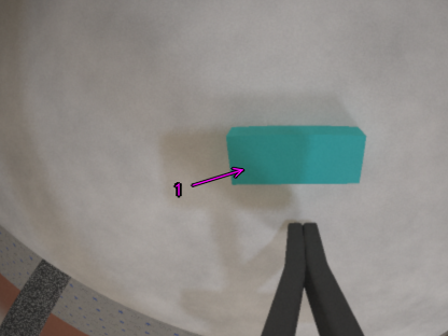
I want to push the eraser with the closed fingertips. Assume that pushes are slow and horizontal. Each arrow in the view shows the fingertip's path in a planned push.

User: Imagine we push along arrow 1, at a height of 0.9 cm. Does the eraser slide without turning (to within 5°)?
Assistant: Yes.
